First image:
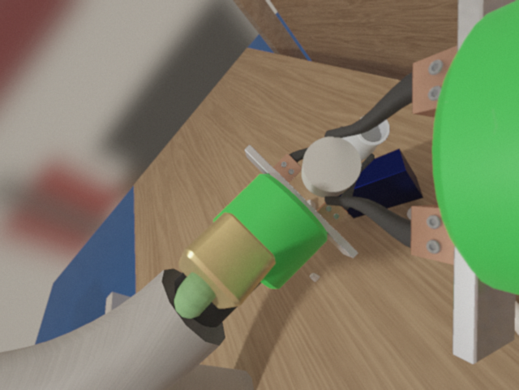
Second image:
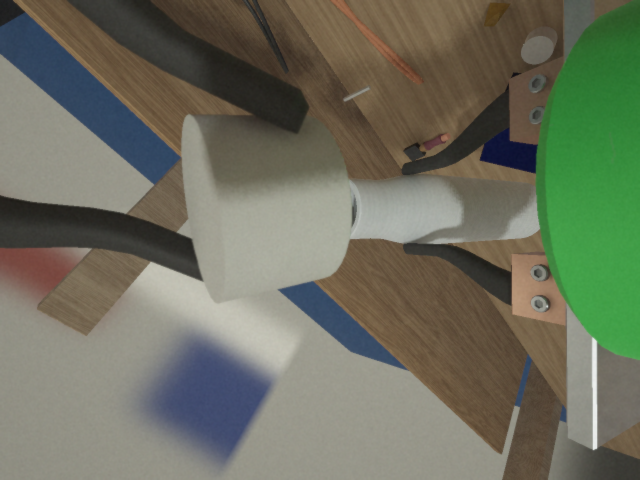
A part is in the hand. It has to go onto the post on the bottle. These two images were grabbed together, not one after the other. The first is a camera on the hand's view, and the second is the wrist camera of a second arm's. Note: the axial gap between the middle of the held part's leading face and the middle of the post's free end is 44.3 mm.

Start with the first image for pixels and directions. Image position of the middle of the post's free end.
[373, 128]
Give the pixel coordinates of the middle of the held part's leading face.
[326, 173]
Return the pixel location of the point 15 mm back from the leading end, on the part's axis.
[330, 165]
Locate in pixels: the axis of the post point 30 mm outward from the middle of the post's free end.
[390, 114]
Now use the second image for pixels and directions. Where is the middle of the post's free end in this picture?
[341, 208]
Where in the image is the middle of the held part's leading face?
[308, 199]
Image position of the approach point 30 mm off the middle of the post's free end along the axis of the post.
[265, 208]
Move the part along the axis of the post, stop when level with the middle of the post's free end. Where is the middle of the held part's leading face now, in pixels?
[470, 203]
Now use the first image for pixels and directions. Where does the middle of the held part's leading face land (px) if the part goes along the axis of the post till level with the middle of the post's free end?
[315, 181]
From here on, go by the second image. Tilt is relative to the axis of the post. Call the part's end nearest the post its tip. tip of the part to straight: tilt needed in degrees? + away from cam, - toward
+3°
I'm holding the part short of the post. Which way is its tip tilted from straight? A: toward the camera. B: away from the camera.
A
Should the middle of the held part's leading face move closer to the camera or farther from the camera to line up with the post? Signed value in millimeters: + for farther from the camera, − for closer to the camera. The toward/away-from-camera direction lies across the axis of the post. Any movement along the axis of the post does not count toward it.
53.4
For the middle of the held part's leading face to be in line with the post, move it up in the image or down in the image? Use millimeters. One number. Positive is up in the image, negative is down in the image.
-2.0
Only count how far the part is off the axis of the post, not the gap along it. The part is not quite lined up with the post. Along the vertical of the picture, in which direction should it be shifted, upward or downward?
Downward
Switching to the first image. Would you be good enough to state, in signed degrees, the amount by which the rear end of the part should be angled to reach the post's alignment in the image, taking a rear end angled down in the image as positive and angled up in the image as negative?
+7°
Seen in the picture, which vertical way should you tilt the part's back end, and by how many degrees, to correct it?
Down, 7°
